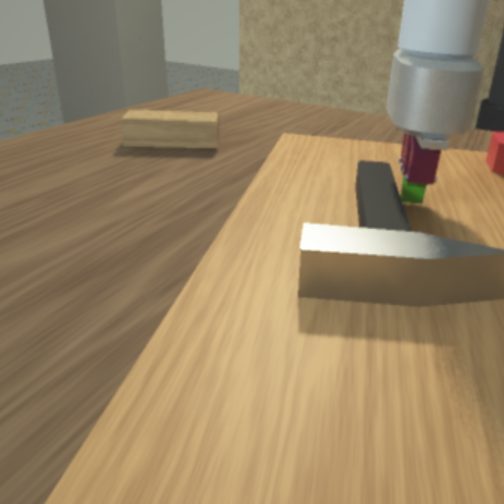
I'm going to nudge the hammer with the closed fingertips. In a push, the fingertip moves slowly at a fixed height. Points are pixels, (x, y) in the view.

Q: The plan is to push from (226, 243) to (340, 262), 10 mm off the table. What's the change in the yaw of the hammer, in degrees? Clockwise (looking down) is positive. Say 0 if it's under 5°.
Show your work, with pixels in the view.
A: In the view, it goes mostly right.
The center of mass is at (384, 260). Projected to the push's height, it's at (383, 268).
The push's line passes through the center of mass.
Pushing right, through the center of mass, slides it with almost no turn.
Answer: 0
